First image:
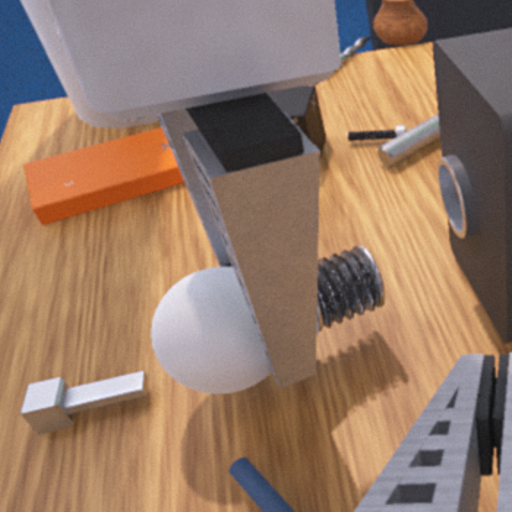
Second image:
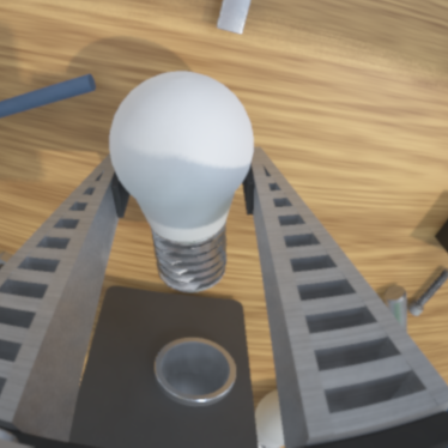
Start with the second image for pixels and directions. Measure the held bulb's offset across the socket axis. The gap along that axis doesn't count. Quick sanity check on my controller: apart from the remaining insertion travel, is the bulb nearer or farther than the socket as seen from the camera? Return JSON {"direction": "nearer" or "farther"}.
{"direction": "farther"}
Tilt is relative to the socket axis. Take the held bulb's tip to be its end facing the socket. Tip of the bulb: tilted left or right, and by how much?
Right by 10°
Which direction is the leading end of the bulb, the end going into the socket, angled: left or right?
right
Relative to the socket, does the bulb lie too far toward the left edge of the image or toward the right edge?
It lies too far toward the left edge.
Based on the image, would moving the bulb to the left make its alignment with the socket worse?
Yes
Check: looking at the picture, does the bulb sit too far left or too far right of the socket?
Too far left
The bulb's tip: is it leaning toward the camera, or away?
away
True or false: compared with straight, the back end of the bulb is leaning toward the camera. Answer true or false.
true
